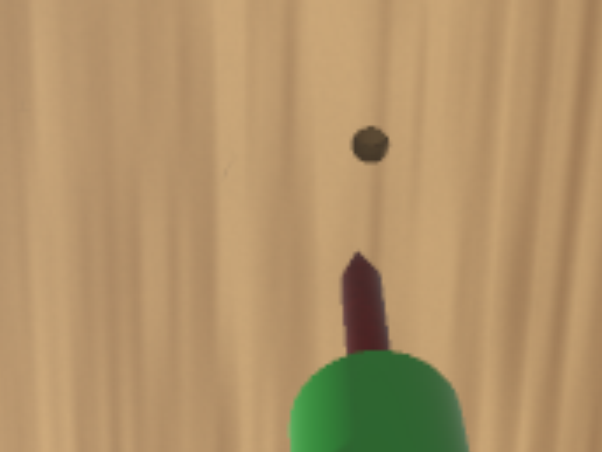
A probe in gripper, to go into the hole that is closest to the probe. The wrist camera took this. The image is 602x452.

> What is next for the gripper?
Swing the probe's back end 4° left and 5° to the near side, pivoting on its tip. Shift the probe 1 mm right and 1 mm to the near side. Then slide it straight in.

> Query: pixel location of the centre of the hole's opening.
(370, 145)

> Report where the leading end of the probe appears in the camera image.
(358, 253)

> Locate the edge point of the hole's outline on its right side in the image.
(389, 146)

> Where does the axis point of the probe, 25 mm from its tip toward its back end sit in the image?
(374, 409)

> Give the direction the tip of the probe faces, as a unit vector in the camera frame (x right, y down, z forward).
[-0.02, -0.49, 0.87]

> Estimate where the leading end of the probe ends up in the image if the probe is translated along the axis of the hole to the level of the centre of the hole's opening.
(364, 157)

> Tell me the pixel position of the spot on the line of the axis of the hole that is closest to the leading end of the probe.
(365, 239)

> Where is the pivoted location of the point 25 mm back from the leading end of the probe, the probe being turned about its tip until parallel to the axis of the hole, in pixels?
(350, 382)
